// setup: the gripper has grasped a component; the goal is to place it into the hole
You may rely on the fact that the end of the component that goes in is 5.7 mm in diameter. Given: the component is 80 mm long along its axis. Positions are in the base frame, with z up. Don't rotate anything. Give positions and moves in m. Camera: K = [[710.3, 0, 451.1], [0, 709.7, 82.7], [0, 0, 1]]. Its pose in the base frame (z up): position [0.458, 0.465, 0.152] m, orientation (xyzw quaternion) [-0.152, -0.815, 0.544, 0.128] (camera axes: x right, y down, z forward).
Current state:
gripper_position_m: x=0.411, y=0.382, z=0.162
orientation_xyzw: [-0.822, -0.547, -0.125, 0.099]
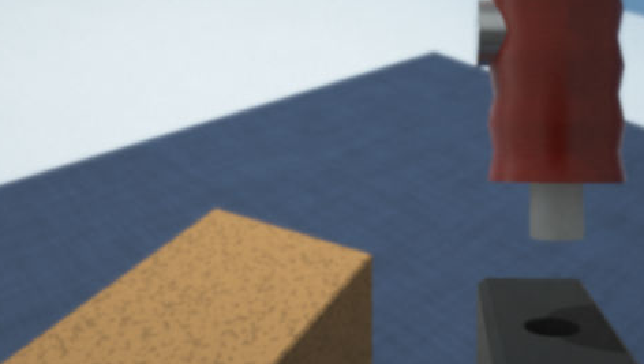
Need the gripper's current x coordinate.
0.411 m
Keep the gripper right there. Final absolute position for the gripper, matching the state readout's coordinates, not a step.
x=0.411, y=0.382, z=0.162
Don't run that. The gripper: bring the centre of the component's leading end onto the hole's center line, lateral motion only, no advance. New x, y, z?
x=0.411, y=0.381, z=0.161
